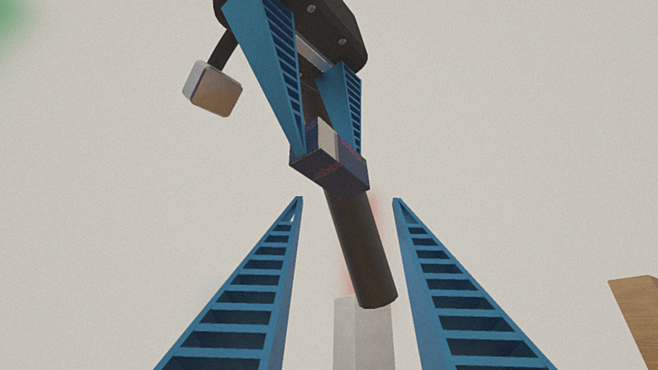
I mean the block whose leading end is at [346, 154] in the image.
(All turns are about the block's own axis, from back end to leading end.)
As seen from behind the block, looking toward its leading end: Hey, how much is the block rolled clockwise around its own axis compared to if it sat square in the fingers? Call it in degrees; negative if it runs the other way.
-17

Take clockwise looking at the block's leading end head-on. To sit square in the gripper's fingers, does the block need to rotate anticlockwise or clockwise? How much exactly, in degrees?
anticlockwise, 17°

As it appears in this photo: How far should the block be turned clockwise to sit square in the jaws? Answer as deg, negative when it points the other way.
-17

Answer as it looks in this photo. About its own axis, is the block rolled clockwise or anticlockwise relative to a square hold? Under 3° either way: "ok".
clockwise
